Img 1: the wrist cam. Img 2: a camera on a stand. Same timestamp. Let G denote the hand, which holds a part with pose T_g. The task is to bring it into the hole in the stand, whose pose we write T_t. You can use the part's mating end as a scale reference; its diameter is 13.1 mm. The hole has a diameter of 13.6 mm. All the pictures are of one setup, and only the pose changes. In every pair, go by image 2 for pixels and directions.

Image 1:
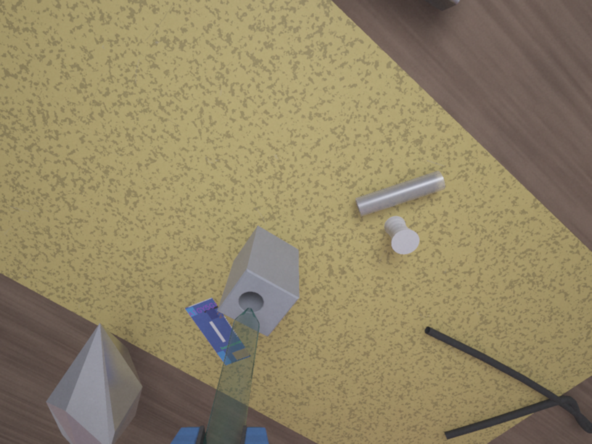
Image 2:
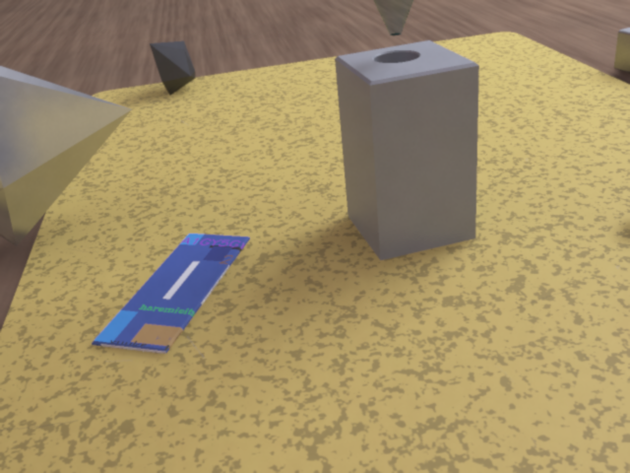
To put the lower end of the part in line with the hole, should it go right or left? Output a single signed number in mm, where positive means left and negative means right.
0
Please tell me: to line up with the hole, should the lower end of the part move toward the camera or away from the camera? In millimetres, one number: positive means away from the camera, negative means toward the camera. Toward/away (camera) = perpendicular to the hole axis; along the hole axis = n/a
0
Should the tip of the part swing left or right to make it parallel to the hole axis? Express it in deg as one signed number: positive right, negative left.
0.0
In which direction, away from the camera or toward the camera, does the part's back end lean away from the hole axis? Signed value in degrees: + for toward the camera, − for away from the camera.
0.0
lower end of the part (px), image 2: (395, 34)

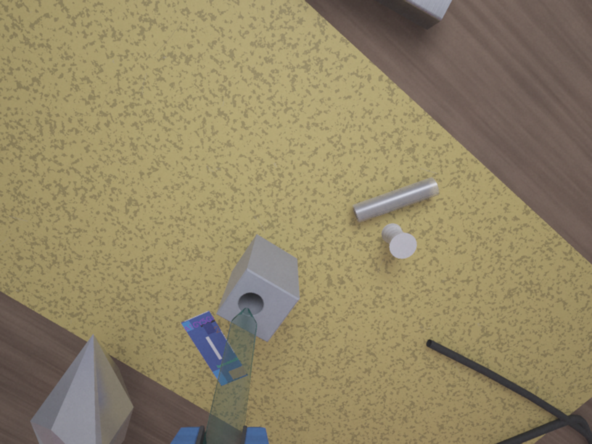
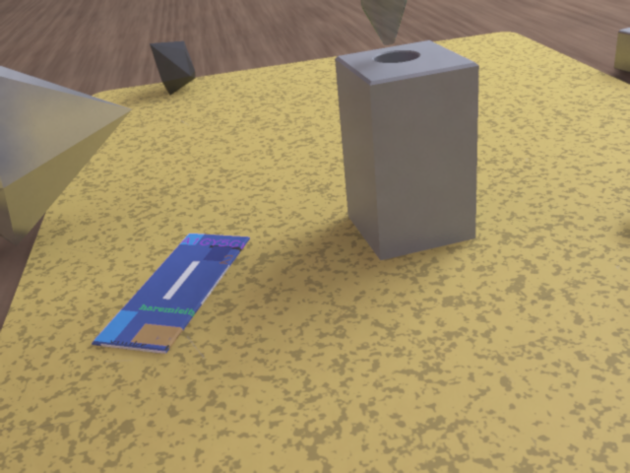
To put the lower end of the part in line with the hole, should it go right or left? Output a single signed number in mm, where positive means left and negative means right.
-2
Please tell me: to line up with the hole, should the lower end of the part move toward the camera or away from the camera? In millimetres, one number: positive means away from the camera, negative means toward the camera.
0
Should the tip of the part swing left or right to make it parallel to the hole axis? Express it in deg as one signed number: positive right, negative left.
-4.0
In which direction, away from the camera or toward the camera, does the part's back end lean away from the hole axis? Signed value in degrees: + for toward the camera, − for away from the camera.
5.5
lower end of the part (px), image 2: (388, 43)
